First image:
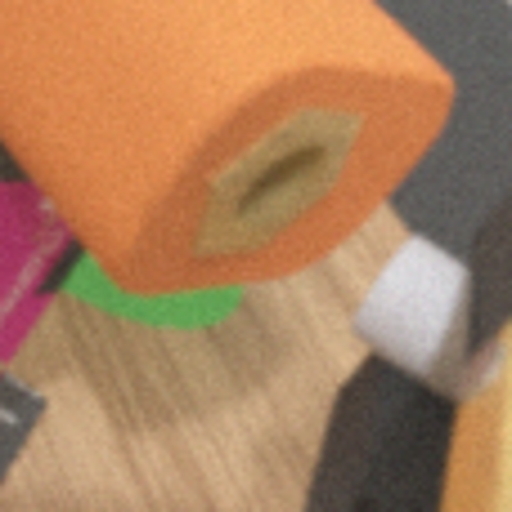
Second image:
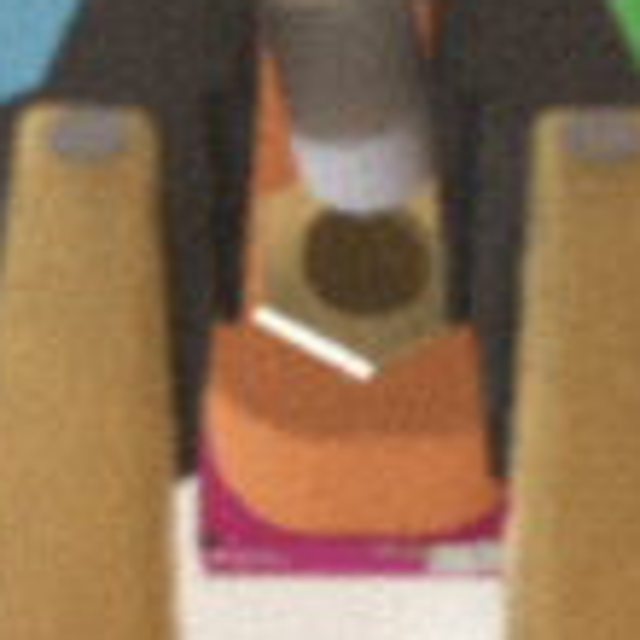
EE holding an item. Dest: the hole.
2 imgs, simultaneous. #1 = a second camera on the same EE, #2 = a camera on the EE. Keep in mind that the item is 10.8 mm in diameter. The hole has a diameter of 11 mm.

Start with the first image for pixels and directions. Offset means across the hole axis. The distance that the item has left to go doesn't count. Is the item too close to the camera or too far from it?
Too far
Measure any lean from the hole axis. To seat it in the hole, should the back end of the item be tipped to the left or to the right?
left
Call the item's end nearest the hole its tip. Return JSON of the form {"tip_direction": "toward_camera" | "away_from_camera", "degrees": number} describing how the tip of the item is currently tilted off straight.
{"tip_direction": "toward_camera", "degrees": 7.7}
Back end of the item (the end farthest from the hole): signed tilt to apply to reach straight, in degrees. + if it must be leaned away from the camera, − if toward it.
-7.7°
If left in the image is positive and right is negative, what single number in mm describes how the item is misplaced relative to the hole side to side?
-0.9 mm
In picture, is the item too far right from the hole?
Yes
